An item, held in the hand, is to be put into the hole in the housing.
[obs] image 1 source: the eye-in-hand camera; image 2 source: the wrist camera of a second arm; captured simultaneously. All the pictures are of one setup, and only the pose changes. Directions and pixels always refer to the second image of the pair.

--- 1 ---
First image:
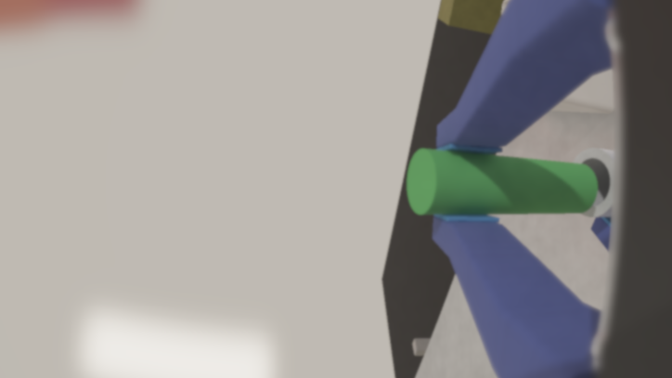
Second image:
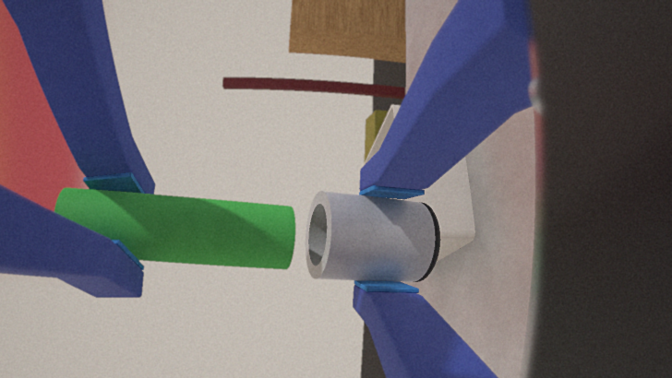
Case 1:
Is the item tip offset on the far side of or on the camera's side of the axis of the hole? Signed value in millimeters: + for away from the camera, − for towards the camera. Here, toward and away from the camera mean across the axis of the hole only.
-3
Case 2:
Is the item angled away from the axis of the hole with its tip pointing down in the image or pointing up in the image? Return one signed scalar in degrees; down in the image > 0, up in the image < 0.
0
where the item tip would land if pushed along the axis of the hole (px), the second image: (319, 240)

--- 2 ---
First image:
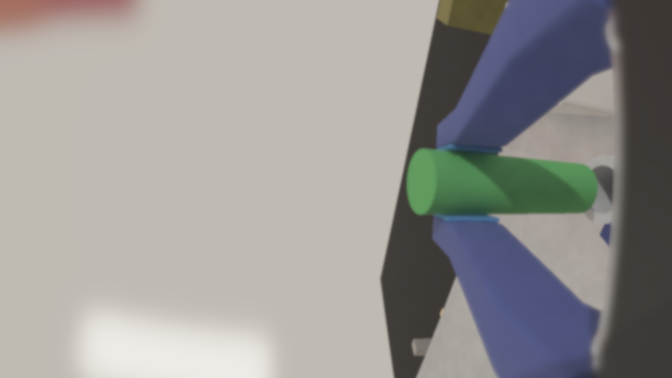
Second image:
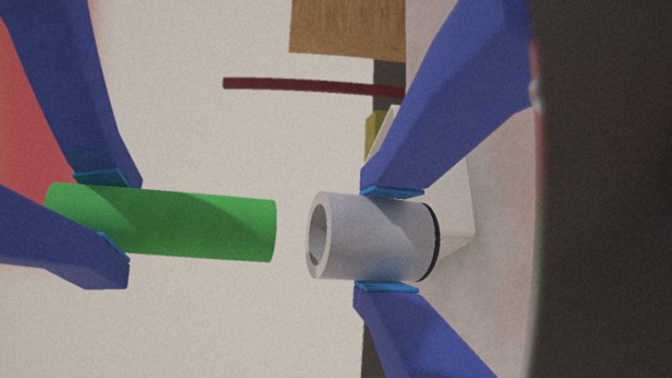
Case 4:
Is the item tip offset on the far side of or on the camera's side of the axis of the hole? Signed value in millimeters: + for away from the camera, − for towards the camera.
0
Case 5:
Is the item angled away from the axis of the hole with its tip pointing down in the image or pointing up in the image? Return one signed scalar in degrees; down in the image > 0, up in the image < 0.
0
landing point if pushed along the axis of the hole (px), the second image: (317, 234)

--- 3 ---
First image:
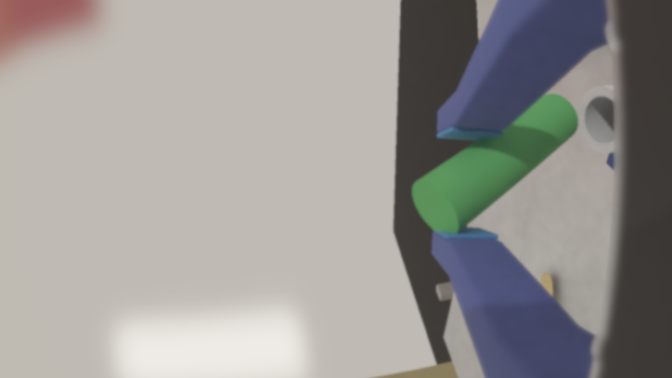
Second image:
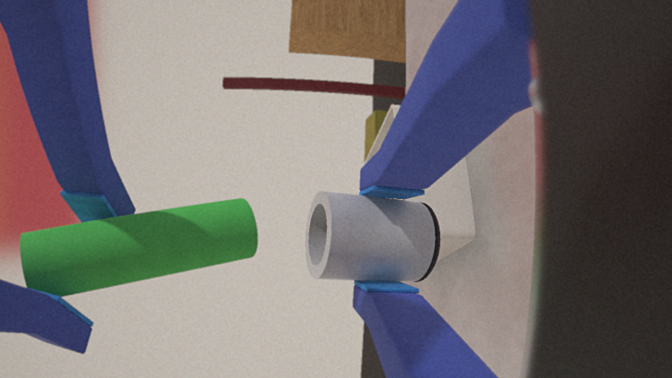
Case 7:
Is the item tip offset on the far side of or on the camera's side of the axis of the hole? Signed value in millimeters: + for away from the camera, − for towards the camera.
7
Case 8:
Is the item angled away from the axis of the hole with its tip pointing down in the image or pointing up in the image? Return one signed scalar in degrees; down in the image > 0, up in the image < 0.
-13
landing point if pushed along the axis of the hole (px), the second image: (311, 233)

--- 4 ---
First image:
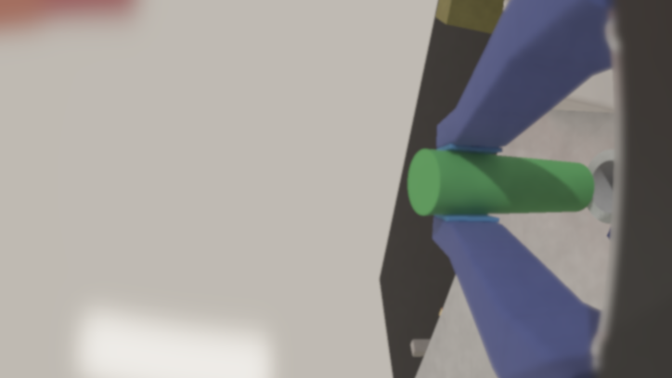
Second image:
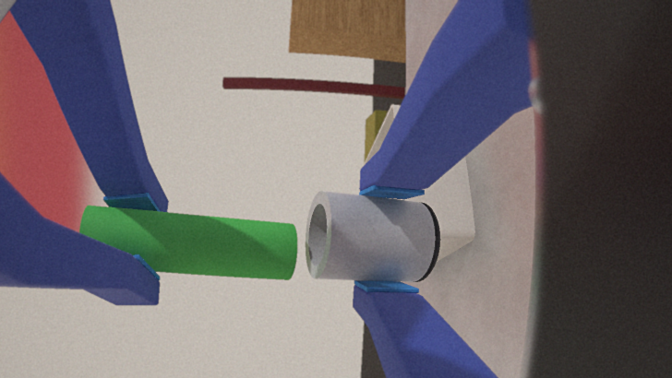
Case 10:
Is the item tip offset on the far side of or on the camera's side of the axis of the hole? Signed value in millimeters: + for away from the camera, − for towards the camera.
12
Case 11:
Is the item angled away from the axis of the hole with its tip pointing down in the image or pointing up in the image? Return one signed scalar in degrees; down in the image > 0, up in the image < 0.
1
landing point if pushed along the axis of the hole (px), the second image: (306, 252)

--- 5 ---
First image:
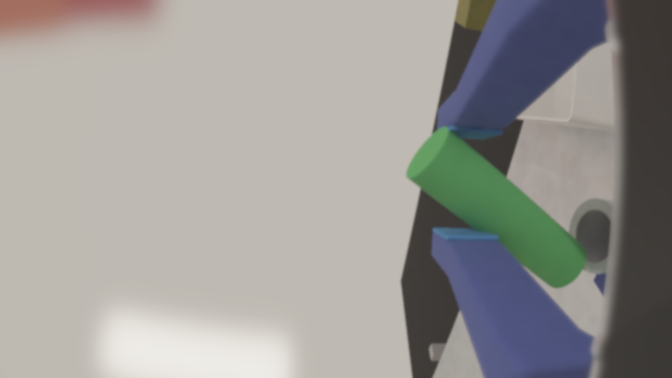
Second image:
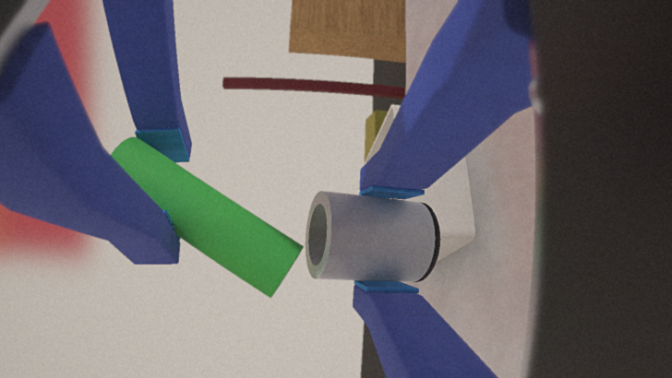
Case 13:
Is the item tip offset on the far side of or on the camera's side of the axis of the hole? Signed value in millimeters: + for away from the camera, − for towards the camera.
1
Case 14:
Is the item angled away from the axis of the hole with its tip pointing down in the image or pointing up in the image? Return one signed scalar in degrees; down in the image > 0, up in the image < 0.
29
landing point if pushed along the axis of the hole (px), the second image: (314, 273)
